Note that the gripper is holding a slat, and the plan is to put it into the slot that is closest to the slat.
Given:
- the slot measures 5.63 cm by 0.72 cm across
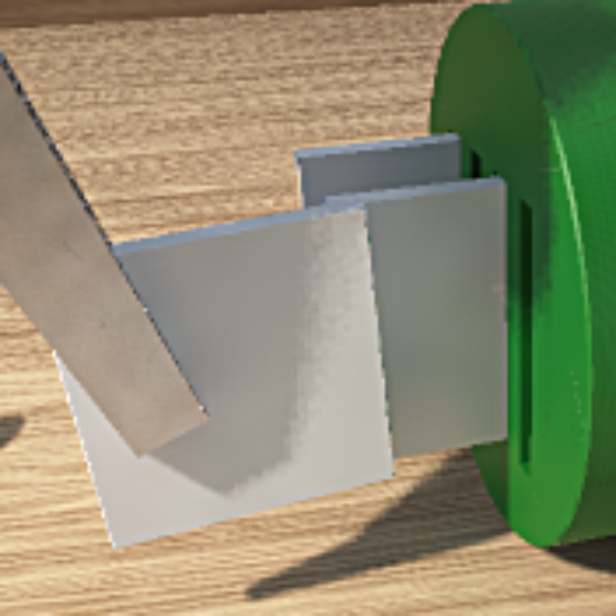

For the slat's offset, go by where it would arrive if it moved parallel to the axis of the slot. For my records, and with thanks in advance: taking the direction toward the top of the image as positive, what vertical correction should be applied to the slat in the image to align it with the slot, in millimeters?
-4 mm
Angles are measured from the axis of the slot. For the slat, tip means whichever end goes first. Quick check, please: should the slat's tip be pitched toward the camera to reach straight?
Yes
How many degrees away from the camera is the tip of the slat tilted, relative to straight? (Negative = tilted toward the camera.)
4°
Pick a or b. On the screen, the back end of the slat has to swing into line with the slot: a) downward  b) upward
b
